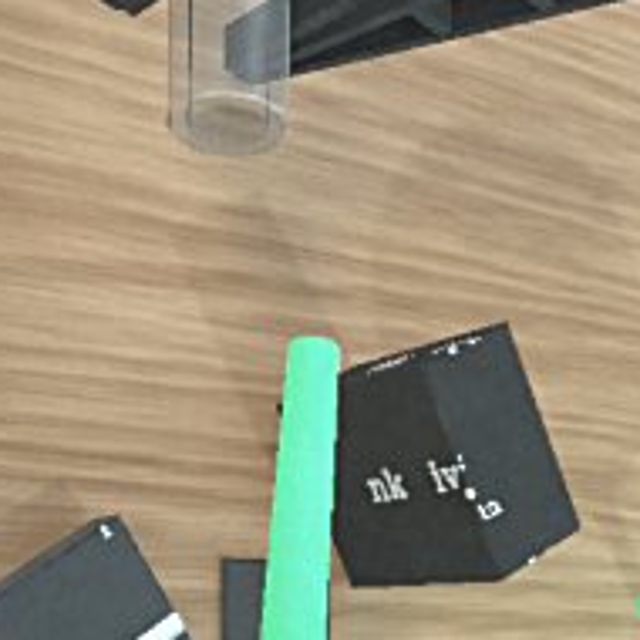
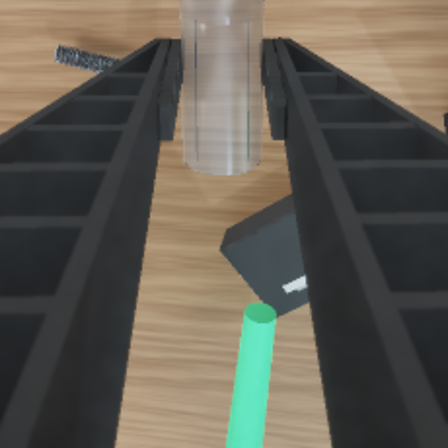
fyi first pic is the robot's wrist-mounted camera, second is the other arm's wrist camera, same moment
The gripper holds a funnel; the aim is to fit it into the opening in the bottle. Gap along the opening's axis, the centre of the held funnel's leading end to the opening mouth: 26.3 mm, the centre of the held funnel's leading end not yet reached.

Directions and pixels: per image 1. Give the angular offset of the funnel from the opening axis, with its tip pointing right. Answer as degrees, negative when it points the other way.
4.0
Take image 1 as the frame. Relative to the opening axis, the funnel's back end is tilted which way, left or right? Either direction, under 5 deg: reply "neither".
neither
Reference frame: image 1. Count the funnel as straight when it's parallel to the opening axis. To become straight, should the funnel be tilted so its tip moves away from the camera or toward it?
It should be tilted so its tip moves toward the camera.
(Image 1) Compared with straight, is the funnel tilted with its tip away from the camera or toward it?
It's tilted with its tip away from the camera.
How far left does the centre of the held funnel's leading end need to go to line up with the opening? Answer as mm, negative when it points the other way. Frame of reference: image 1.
10
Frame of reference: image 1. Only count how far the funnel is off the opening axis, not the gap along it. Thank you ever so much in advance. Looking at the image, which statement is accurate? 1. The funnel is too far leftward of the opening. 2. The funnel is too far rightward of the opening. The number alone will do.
2
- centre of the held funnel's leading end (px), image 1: (313, 348)
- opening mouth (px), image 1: (228, 127)
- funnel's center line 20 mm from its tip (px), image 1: (301, 518)
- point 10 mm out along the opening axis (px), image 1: (227, 210)
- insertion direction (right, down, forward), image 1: [0.00, -0.99, 0.12]
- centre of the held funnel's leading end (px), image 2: (260, 312)
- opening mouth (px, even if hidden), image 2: (222, 158)
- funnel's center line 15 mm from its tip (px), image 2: (251, 384)
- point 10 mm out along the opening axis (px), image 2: (222, 208)
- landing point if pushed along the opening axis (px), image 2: (261, 177)
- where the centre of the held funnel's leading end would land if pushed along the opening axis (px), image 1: (314, 127)
